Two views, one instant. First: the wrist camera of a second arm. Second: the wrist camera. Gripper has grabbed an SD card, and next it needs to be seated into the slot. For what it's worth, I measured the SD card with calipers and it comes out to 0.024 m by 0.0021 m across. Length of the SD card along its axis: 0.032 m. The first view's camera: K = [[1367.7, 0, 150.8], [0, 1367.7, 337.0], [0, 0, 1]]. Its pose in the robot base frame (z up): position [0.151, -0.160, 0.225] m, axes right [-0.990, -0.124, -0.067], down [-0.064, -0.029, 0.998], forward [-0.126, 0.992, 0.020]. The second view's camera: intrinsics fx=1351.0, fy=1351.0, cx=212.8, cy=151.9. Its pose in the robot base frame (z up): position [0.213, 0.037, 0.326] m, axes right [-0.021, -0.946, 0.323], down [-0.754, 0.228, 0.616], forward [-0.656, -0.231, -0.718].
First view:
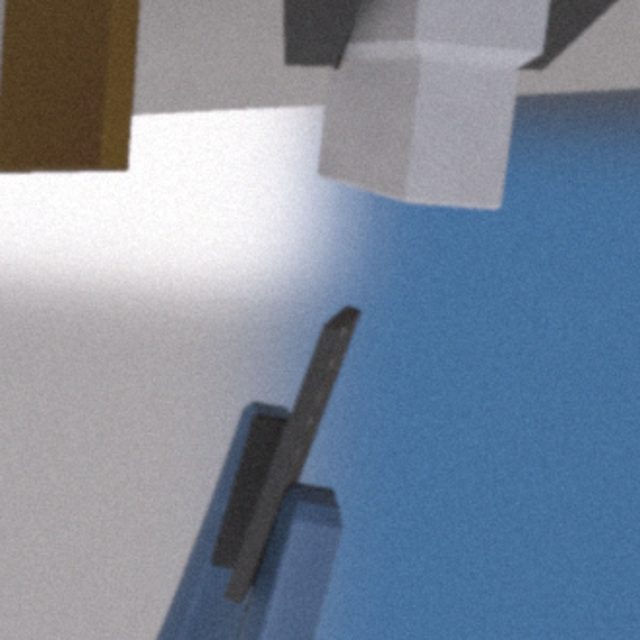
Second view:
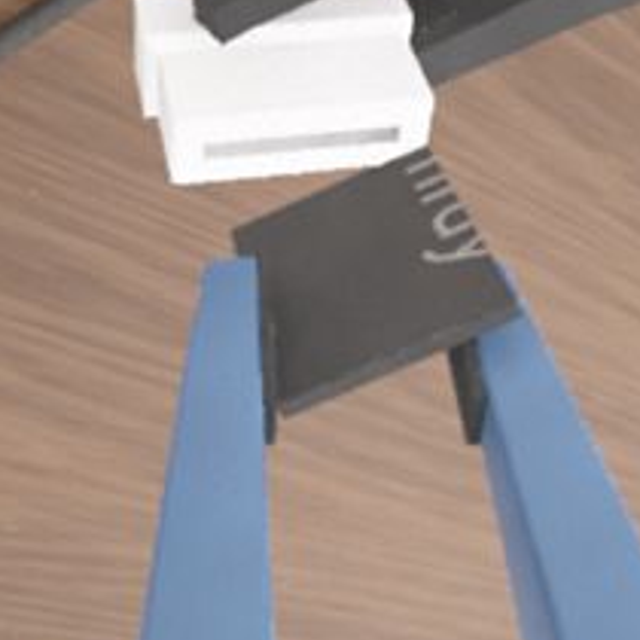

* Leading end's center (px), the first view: (344, 315)
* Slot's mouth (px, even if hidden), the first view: (399, 191)
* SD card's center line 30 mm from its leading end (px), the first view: (255, 556)
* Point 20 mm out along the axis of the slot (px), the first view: (378, 367)
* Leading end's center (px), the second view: (330, 193)
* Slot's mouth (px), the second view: (302, 142)
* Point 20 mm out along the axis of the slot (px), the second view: (341, 257)
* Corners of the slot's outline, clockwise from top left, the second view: (203, 142), (401, 124), (399, 142), (202, 160)
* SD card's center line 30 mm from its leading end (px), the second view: (394, 349)
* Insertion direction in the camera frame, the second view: [-0.16, -0.64, 0.75]
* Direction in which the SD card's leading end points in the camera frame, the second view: [-0.12, -0.45, 0.88]
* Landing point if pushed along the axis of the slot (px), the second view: (302, 113)
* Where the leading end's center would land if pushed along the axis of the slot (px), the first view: (359, 188)

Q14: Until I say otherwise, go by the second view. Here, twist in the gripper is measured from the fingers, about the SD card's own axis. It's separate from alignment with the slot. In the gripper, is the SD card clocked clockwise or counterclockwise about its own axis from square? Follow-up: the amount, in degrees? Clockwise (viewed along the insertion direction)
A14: Counterclockwise, 24°

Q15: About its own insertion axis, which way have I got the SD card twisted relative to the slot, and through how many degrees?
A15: Counterclockwise, through 23 degrees.

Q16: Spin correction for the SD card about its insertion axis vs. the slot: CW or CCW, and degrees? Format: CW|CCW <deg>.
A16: CW 23

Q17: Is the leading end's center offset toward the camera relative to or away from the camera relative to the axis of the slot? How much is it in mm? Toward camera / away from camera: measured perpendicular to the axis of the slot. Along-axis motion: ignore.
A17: Toward, 4.5 mm

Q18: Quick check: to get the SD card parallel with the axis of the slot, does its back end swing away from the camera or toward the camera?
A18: Away

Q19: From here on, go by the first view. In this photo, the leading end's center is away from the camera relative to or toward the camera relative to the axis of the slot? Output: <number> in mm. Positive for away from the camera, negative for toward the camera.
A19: -1.2

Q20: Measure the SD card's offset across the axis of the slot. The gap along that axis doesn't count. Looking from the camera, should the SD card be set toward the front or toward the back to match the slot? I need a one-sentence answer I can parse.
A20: It should be set toward the back.
